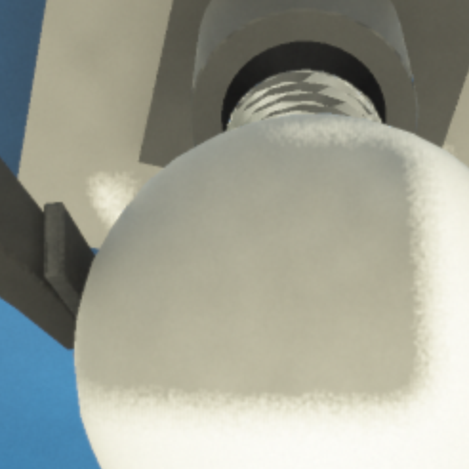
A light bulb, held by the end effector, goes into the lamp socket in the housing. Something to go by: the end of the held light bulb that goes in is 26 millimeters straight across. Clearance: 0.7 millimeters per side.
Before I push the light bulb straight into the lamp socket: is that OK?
Yes. It's lined up and straight, so slide it straight in.
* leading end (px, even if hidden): (303, 140)
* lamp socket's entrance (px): (303, 118)
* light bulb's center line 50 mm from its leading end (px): (313, 309)
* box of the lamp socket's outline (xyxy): [221, 41, 385, 191]
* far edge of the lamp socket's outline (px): (307, 191)
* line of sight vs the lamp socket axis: 25 deg
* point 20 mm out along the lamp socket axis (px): (306, 174)
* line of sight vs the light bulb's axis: 26 deg

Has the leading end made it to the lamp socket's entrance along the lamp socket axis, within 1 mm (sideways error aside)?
no
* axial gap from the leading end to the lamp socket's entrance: 0.7 cm
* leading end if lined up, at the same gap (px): (304, 137)
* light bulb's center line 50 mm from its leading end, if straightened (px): (311, 309)
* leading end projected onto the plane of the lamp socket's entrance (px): (302, 121)
